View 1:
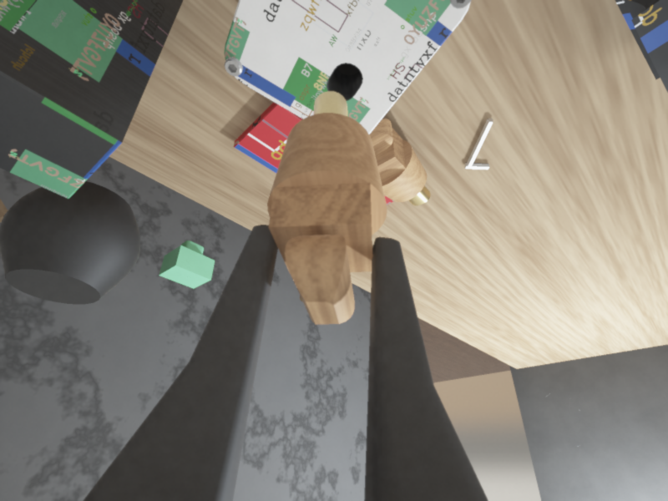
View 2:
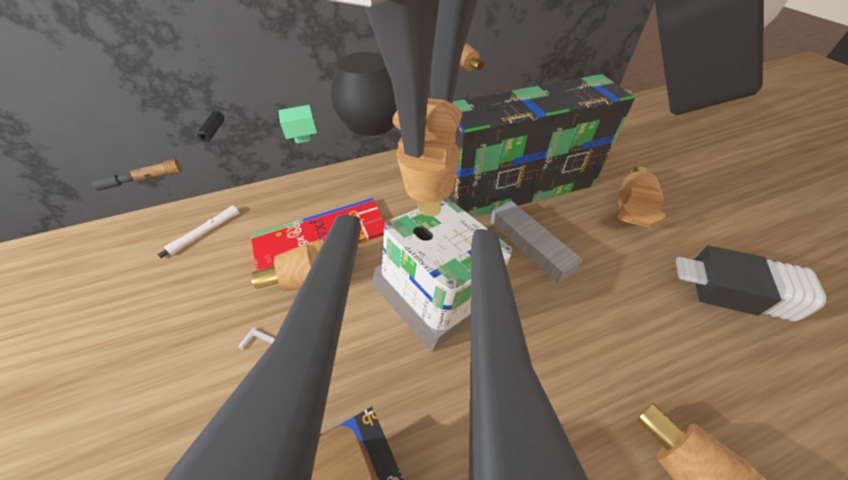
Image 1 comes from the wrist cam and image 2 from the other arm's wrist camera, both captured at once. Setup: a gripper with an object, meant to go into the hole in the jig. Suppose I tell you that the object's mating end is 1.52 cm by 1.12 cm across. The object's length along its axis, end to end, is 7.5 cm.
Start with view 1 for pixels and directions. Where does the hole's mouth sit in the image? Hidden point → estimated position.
[344, 82]

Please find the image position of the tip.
[331, 109]

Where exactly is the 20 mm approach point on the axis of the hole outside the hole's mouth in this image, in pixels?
[336, 113]

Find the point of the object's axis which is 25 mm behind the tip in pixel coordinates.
[329, 163]

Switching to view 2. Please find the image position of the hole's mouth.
[423, 233]

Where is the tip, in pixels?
[429, 210]

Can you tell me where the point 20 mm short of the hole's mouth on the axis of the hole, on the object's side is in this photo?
[426, 211]

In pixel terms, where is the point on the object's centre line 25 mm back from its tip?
[429, 180]

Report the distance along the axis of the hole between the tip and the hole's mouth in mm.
20.3 mm

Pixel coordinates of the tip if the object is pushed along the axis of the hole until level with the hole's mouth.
[425, 232]

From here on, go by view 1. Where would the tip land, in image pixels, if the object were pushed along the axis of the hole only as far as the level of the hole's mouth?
[340, 78]

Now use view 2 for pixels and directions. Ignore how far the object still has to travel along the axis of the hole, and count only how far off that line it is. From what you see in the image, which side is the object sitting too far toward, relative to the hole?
The right

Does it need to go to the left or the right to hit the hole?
left

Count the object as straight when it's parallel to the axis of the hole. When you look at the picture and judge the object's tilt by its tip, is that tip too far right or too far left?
The tip is too far right.

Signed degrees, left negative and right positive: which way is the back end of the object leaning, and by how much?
-8°

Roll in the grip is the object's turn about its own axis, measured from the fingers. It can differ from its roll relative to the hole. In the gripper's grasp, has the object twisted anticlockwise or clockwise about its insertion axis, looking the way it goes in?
Anticlockwise

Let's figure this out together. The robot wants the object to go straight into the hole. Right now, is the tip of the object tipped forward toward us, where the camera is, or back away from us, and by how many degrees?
Back away from us, 6 degrees.

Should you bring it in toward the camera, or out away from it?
In toward the camera

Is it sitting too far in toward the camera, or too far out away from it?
Too far out away from it

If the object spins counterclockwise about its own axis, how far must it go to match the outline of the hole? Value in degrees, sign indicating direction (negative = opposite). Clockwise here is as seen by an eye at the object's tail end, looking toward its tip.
-35
